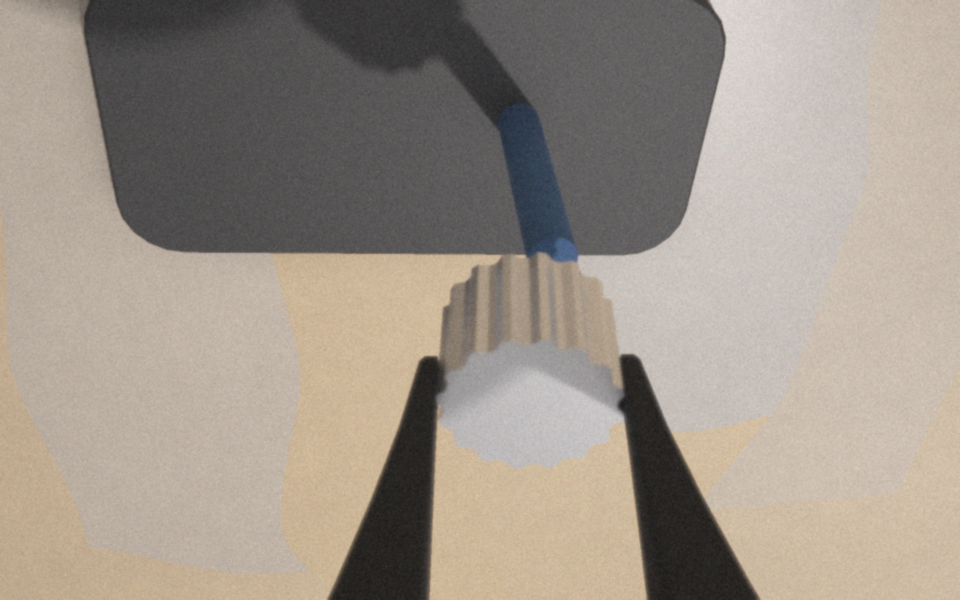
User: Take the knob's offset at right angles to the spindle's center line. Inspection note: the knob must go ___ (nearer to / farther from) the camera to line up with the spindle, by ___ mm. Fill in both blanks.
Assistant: Farther from, 2 mm

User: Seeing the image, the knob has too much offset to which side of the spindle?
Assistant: The left

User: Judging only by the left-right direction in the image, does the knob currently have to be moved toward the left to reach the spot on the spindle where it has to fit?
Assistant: No

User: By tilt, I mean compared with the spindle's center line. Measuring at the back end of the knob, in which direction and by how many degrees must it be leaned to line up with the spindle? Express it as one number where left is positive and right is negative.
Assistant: -7°

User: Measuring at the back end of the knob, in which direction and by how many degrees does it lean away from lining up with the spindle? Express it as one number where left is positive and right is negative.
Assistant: +7°

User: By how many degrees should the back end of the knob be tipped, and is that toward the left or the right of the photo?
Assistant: 7°, toward the right.
